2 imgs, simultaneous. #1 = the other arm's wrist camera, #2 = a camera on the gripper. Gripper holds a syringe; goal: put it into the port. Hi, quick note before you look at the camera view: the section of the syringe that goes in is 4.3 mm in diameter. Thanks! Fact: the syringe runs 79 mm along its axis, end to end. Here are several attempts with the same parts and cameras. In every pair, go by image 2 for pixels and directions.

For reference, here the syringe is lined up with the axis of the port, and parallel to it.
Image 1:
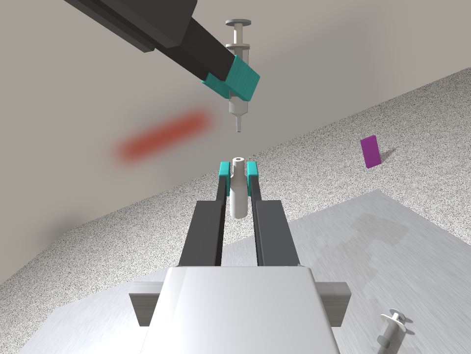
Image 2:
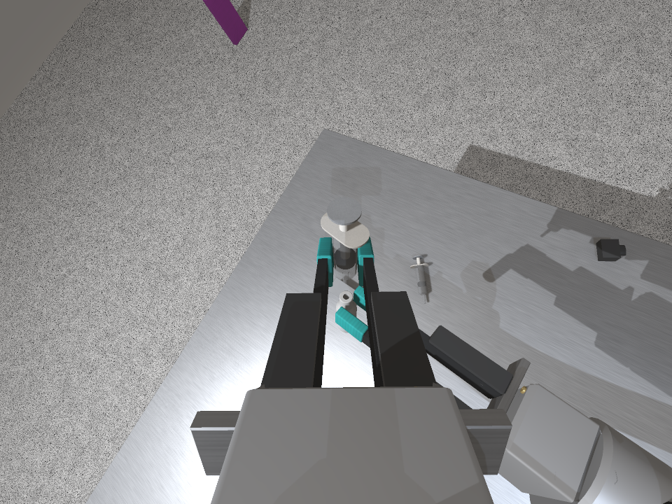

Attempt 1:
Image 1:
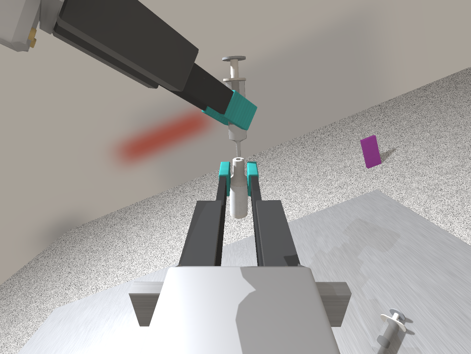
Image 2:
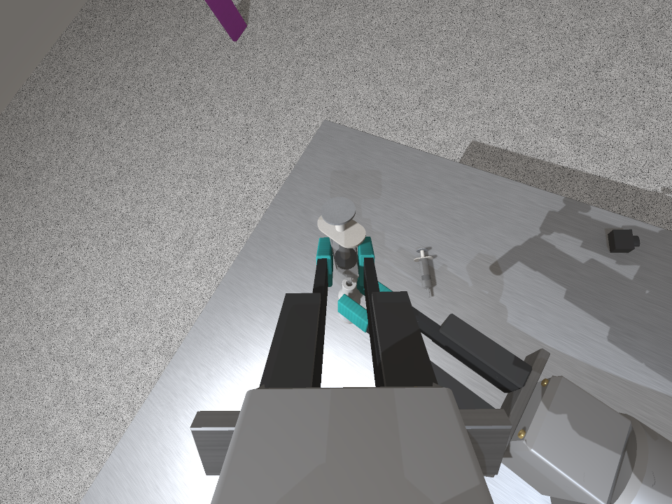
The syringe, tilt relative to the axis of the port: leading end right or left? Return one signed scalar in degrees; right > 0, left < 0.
4.4
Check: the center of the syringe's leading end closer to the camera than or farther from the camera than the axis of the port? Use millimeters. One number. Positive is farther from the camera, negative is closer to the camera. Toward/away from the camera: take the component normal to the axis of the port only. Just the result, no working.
0.0
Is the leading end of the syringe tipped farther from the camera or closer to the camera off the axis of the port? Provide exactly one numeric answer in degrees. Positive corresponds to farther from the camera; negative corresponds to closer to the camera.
-0.1
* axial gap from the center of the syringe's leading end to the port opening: 2.5 mm

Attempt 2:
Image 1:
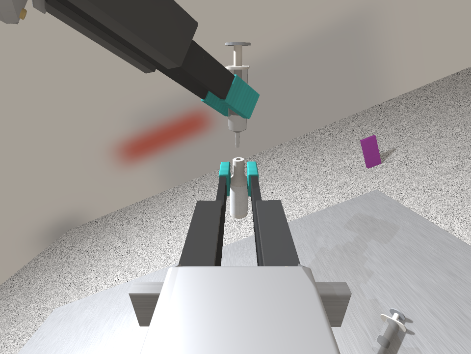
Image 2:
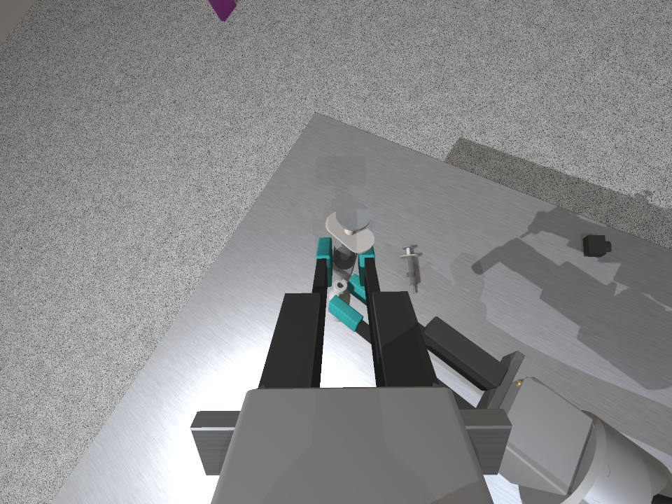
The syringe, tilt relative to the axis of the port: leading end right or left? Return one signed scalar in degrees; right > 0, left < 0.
-3.4
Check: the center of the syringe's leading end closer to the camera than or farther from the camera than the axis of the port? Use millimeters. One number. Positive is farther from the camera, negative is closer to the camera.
-0.7
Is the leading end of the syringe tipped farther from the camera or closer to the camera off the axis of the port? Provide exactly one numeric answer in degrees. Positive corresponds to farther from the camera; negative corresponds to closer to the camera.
1.7
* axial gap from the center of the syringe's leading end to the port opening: 11.2 mm
